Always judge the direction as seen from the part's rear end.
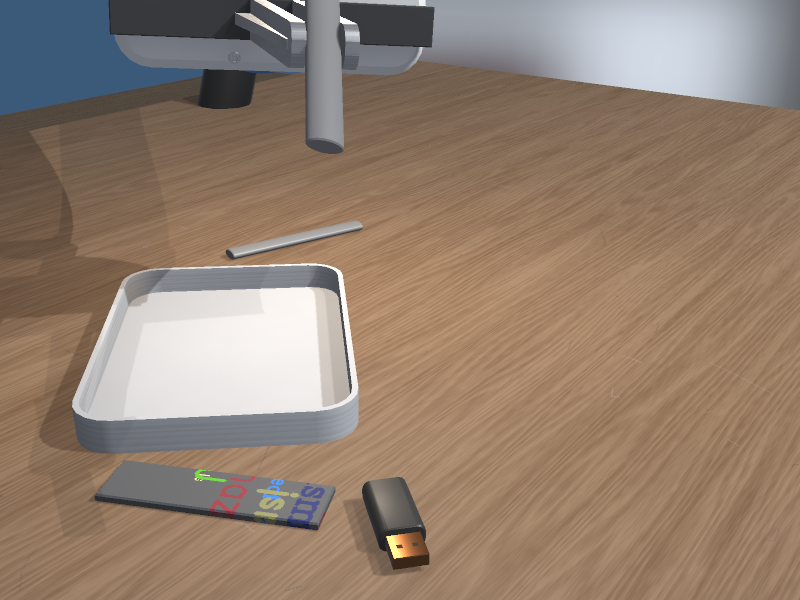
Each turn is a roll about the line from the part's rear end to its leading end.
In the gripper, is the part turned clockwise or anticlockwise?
Anticlockwise
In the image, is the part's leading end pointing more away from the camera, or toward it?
Toward
